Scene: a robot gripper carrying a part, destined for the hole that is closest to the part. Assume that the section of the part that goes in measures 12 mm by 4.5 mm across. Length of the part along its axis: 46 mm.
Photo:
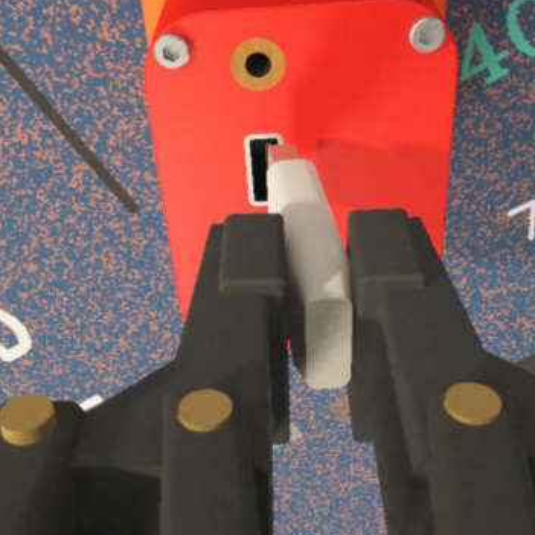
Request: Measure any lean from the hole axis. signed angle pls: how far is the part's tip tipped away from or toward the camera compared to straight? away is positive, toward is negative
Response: +4°
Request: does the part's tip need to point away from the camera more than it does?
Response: no
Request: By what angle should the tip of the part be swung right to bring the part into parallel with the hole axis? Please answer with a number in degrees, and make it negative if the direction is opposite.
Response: 6
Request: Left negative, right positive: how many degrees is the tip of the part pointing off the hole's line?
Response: -6°
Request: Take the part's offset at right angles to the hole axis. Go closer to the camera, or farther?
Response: Farther.
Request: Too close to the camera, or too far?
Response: Too close.
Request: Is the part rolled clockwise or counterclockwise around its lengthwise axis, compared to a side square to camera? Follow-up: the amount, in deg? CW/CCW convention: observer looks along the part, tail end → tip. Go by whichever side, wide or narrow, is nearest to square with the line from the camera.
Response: 12° clockwise
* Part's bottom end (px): [282, 178]
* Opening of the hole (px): [265, 170]
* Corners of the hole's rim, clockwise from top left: [248, 139], [277, 137], [281, 200], [254, 202]
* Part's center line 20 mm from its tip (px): [299, 237]
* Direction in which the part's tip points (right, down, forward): [-0.09, -0.55, 0.83]
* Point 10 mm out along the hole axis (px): [265, 199]
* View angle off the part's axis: 26°
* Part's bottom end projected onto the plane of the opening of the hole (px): [281, 154]
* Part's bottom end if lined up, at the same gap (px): [265, 194]
